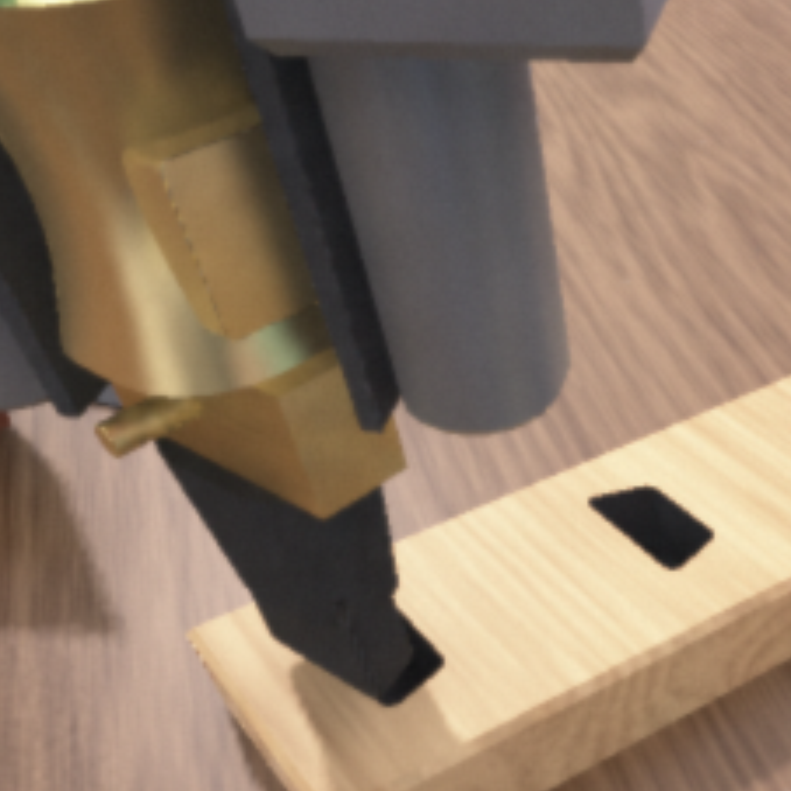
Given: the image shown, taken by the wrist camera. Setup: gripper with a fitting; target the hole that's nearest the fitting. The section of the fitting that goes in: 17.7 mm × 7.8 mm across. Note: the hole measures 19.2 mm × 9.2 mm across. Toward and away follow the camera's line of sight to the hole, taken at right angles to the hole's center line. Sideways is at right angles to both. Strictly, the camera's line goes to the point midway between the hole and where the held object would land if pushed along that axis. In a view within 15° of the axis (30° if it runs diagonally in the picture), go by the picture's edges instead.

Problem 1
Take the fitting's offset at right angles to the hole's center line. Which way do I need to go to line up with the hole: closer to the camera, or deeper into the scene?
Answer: Deeper into the scene.

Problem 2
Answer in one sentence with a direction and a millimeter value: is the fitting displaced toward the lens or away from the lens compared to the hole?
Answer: It is displaced 2 mm toward the lens.

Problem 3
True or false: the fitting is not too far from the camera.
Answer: True

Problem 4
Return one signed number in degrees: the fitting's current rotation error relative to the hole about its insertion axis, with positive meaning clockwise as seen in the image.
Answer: -15

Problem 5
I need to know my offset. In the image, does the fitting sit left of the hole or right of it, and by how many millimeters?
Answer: Left of it, 4 mm

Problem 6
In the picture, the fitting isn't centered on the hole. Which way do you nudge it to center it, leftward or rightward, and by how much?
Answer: Rightward, 4 mm

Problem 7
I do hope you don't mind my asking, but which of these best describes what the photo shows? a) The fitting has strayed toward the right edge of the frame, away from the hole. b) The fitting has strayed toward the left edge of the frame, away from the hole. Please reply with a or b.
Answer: b
